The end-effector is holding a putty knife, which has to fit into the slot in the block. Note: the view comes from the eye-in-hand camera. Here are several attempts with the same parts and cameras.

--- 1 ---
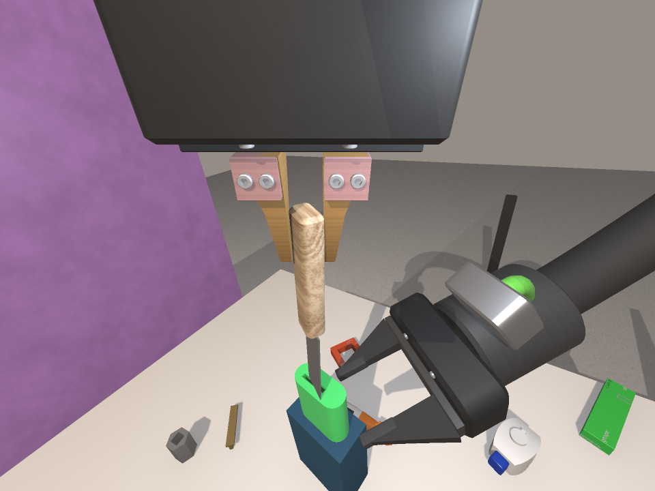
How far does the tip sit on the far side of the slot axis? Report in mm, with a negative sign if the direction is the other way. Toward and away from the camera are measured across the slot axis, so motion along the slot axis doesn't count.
-5.8

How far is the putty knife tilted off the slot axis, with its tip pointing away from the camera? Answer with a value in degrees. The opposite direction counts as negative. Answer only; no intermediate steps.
6

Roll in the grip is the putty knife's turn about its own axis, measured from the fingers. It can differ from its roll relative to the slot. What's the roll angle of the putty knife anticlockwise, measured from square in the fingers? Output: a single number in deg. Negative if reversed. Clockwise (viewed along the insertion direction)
27
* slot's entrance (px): x=313, y=382

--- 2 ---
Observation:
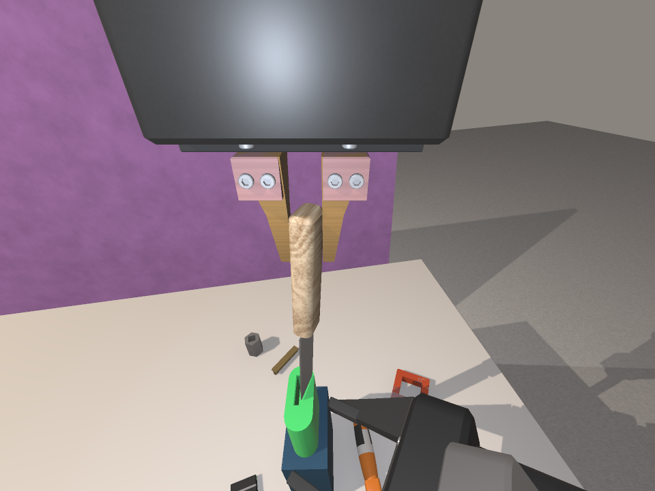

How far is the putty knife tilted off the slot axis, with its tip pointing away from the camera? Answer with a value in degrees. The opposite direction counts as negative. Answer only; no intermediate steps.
2

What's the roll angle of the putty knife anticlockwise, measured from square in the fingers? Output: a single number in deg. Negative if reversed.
-20
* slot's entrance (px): x=297, y=389
